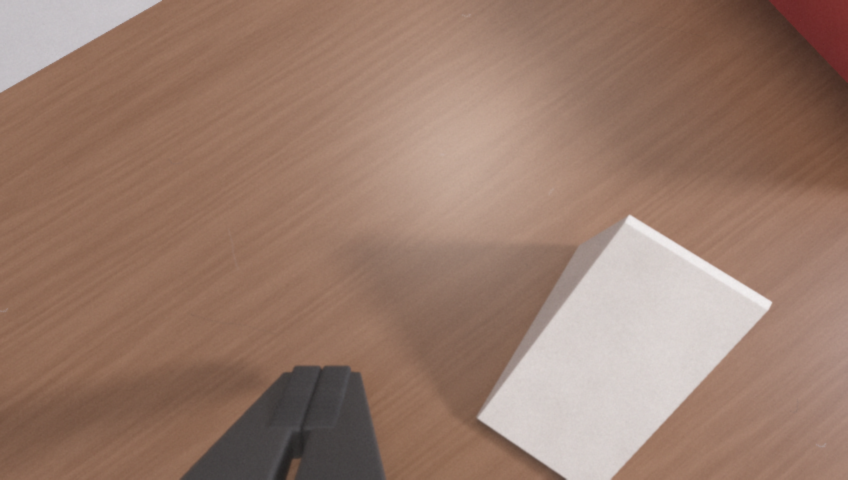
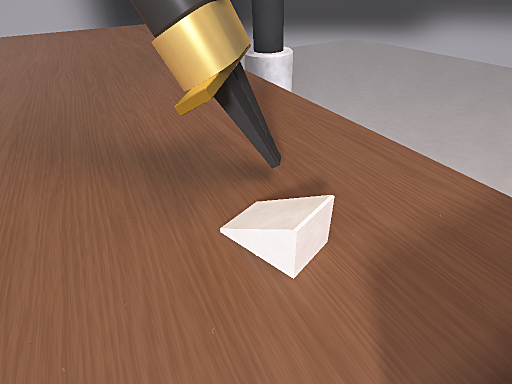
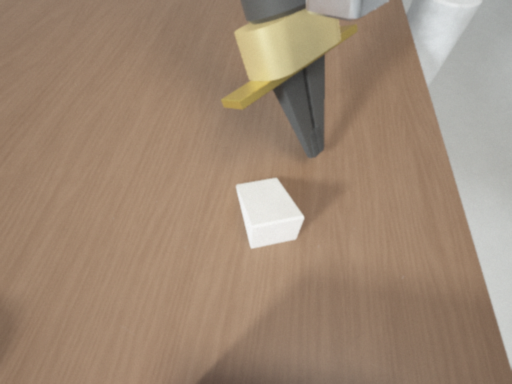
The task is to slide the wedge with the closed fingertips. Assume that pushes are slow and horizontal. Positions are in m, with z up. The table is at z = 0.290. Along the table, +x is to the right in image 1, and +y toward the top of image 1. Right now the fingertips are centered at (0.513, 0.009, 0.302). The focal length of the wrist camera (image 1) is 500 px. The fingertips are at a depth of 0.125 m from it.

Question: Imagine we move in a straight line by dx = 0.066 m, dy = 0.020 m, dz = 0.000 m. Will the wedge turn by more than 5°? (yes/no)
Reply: yes
